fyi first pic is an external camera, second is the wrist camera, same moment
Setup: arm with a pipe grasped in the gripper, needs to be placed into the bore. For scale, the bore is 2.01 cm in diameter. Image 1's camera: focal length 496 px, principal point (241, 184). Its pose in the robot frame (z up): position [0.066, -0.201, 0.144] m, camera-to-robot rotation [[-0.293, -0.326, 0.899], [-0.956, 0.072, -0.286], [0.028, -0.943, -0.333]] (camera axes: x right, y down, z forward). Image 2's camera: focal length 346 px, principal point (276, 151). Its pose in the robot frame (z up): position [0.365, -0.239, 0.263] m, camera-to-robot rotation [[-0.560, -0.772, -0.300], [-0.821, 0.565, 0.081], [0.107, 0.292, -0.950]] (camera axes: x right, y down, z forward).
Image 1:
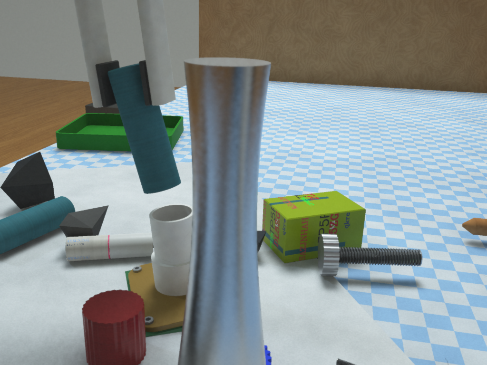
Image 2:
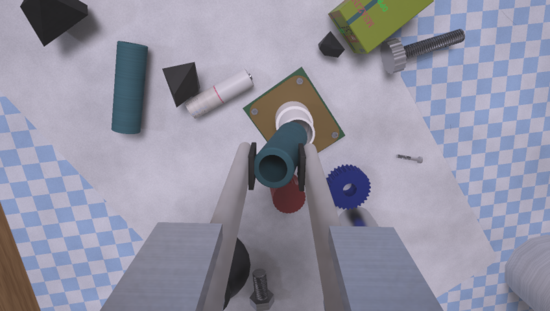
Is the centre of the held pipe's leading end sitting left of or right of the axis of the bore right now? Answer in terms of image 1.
Left
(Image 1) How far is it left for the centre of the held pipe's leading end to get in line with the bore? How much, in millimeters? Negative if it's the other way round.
-3.2
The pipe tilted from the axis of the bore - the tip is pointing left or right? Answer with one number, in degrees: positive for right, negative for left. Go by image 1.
9
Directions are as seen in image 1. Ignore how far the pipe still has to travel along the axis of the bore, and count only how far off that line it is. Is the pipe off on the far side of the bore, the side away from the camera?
Yes
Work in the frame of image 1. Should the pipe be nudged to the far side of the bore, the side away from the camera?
No
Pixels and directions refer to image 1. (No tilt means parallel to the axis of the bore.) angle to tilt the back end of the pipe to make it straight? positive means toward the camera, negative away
+9°
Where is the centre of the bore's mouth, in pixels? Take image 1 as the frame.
(172, 212)
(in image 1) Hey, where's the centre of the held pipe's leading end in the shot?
(162, 187)
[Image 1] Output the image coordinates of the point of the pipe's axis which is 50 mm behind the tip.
(133, 89)
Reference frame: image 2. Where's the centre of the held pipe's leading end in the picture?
(291, 137)
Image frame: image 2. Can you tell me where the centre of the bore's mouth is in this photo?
(297, 134)
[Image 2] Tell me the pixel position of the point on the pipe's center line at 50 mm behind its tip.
(277, 161)
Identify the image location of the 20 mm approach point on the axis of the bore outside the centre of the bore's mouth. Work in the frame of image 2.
(300, 144)
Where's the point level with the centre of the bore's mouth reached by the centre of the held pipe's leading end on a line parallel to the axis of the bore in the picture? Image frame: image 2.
(290, 131)
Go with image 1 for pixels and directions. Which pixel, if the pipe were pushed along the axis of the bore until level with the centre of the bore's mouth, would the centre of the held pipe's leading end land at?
(165, 210)
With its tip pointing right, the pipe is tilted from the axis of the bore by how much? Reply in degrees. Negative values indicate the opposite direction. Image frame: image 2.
11
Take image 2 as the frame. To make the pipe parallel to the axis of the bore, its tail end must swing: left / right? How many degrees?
Right, 11°
